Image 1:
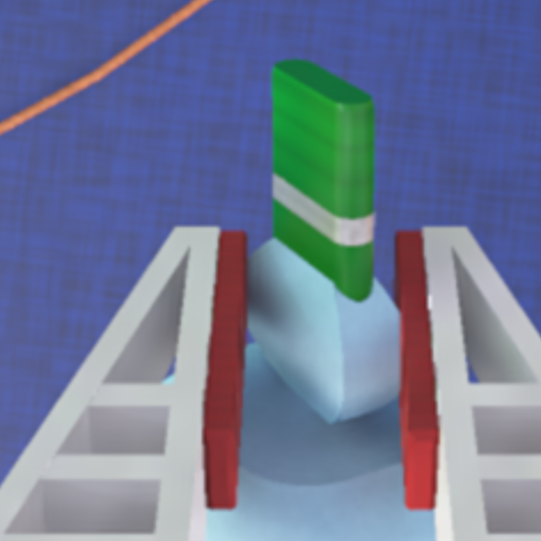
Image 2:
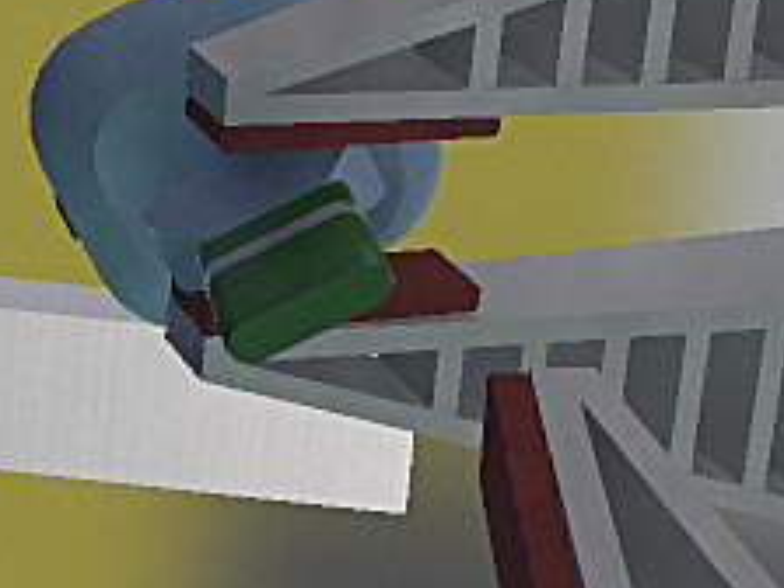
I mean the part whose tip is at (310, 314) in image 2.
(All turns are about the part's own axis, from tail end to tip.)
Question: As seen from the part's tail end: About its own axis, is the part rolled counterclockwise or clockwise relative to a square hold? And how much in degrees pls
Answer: Clockwise, 30°
